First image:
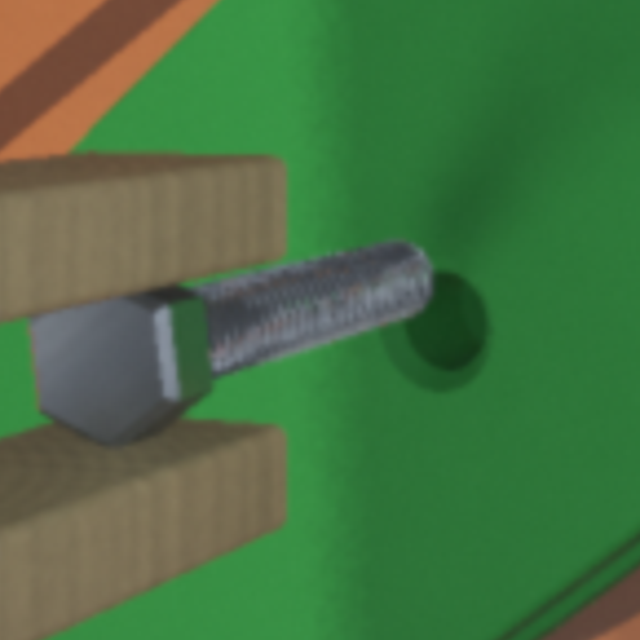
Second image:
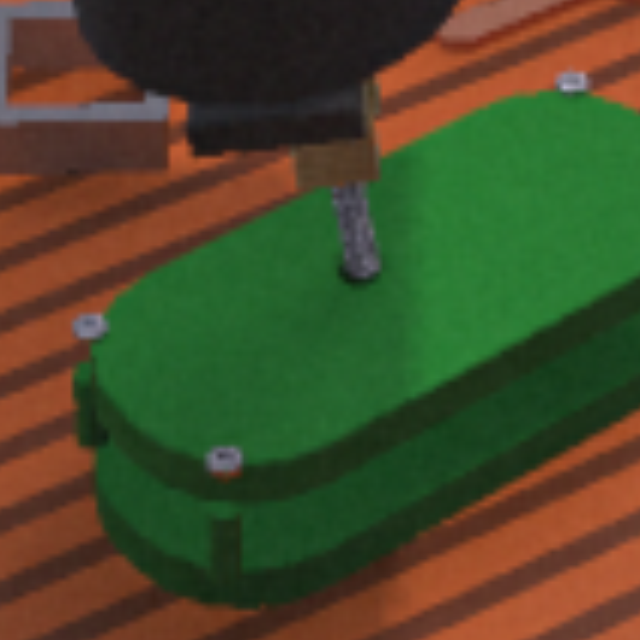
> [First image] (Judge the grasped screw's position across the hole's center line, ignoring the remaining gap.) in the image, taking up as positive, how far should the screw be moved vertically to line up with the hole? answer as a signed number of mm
-3.3 mm
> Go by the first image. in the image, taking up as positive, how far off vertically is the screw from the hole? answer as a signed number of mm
+3.3 mm
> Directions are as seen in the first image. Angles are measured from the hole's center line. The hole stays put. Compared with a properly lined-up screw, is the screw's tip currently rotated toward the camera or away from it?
The tip is rotated 10° away from the camera.
